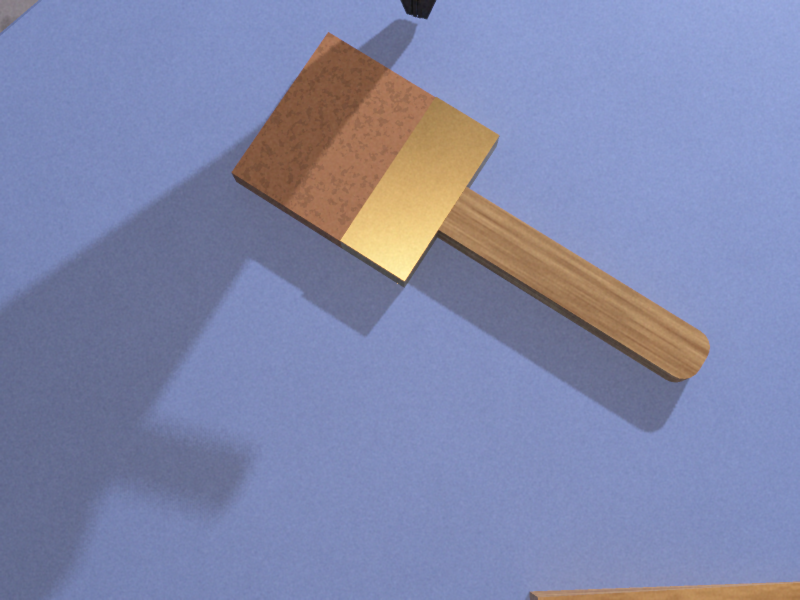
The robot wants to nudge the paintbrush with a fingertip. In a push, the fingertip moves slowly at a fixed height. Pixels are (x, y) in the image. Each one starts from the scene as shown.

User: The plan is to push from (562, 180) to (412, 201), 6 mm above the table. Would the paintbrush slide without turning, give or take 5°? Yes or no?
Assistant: Yes

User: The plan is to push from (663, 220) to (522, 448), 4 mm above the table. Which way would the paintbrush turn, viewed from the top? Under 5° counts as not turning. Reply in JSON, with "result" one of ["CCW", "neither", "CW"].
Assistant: {"result": "CW"}

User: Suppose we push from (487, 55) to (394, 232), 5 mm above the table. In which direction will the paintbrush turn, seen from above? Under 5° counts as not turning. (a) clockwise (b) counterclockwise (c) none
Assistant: b

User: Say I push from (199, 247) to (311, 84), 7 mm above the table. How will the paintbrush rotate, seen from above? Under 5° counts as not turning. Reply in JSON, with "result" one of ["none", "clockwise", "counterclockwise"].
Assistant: {"result": "clockwise"}

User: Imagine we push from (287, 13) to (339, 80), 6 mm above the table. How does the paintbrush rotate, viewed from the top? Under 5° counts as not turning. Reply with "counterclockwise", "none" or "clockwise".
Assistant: none

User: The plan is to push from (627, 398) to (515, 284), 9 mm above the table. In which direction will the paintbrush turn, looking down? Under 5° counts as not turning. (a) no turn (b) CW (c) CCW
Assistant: a
